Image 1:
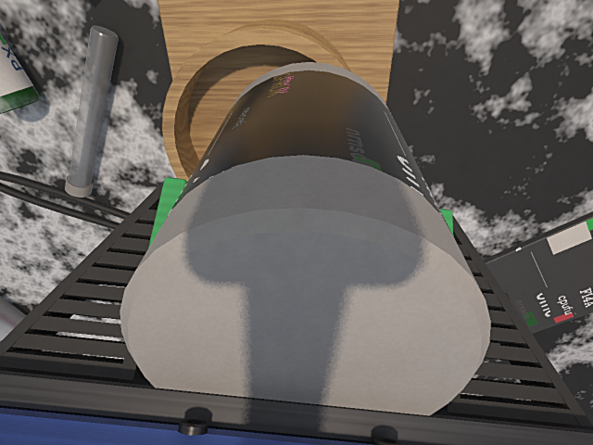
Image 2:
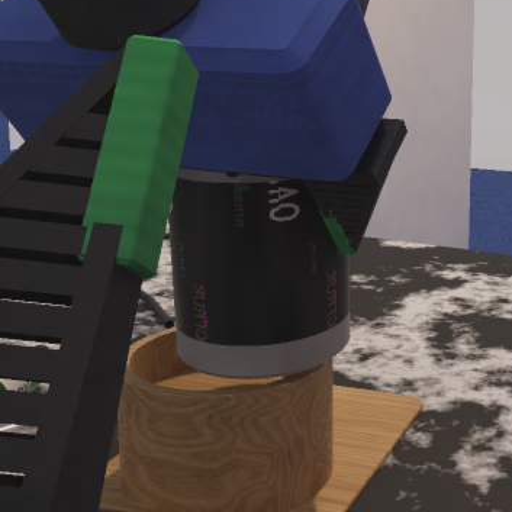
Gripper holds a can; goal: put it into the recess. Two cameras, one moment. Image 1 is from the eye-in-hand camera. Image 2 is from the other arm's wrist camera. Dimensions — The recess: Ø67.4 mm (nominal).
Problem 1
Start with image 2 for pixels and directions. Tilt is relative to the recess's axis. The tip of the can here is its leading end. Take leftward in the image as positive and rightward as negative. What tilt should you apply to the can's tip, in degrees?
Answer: 1.9°

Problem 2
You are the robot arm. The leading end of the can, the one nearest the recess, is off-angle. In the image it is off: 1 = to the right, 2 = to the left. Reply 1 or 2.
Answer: 1

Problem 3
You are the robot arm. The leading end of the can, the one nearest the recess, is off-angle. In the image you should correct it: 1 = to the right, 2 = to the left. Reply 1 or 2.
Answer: 2

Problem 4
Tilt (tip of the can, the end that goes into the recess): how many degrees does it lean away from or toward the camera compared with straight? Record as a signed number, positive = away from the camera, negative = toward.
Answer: 2.5°

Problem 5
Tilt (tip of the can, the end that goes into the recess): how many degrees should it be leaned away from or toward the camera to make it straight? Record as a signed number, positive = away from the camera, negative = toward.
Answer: -2.5°

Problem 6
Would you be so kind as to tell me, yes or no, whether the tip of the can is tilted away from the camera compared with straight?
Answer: Yes

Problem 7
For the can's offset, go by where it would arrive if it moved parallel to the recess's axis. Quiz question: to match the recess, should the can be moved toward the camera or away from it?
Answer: Away from it

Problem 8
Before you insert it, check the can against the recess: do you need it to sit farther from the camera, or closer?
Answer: Farther

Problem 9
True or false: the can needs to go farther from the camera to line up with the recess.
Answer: True

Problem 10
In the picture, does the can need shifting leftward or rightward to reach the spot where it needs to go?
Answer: It needs shifting leftward.
